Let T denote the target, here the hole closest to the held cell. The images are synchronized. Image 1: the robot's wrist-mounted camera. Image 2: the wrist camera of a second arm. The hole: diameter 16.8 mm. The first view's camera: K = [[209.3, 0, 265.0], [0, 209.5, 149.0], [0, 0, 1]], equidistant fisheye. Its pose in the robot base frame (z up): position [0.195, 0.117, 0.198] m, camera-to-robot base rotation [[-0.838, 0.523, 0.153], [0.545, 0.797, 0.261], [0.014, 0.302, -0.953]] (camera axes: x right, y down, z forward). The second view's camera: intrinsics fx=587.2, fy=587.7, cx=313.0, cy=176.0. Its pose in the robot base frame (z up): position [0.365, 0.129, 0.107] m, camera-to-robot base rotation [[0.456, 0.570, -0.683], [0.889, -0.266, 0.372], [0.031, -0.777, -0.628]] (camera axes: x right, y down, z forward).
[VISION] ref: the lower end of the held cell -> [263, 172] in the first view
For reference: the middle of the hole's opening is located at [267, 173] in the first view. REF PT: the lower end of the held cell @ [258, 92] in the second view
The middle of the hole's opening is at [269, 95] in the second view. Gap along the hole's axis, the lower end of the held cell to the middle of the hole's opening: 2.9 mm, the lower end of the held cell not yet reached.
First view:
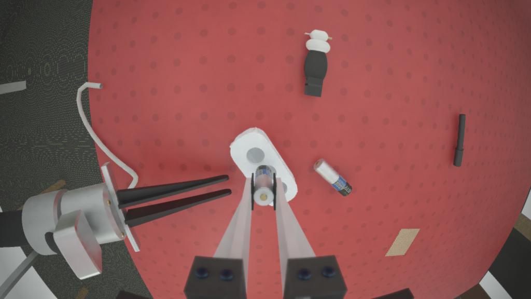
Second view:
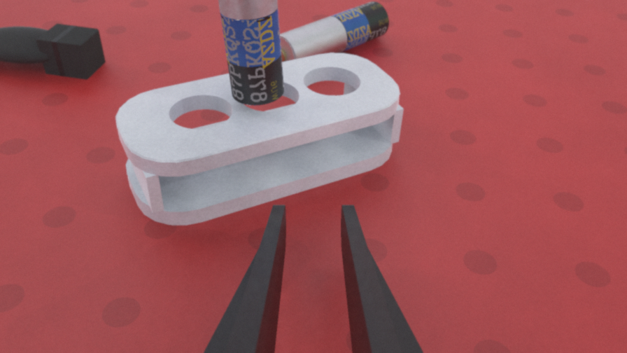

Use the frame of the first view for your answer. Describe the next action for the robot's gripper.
Swing the held cell's tail end 4 degrees farther from the camera, pivoting on its leading end. Move the held cell 4 mm right and 3 mm farther from the camera. Then guide it straight in.
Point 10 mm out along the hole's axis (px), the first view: [267, 178]
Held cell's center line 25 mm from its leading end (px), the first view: [263, 182]
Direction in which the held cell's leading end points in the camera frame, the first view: [-0.01, -0.24, 0.97]
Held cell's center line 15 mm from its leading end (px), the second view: [252, 41]
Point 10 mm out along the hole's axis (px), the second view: [268, 63]
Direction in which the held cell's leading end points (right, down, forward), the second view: [0.04, 0.78, 0.63]
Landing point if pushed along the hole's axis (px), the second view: [258, 101]
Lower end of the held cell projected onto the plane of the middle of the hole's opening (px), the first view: [263, 171]
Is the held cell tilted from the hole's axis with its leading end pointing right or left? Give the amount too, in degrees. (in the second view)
4 degrees right
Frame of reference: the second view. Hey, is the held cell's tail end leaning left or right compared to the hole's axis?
Left
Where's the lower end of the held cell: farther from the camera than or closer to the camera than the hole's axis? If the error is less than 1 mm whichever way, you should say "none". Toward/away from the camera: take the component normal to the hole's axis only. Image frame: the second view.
Closer
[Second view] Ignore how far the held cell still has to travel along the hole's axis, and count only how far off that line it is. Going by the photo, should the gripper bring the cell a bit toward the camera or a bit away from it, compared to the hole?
A bit away from the camera, 3 mm.
